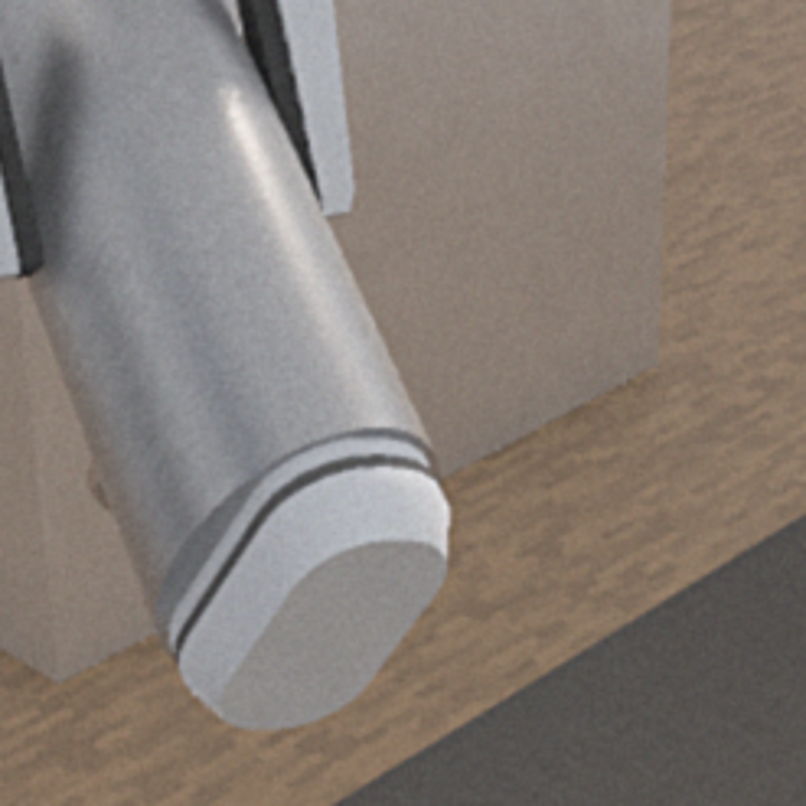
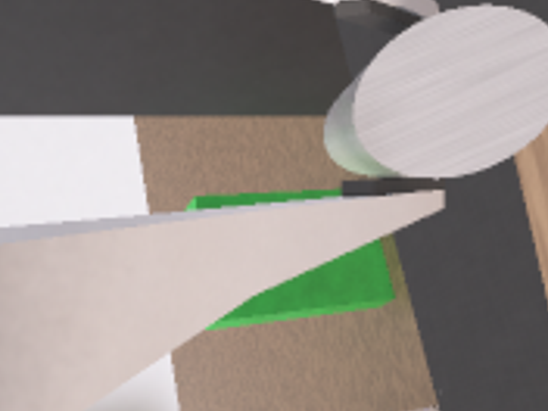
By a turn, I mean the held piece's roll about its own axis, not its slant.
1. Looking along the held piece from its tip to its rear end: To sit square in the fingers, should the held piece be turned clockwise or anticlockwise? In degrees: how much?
21° anticlockwise
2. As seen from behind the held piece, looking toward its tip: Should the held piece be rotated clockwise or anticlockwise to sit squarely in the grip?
clockwise
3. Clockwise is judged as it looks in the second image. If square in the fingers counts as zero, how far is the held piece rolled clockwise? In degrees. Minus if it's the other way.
-21
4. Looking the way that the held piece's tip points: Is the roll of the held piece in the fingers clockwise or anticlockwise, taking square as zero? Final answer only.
anticlockwise
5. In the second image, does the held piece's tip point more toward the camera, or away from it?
away
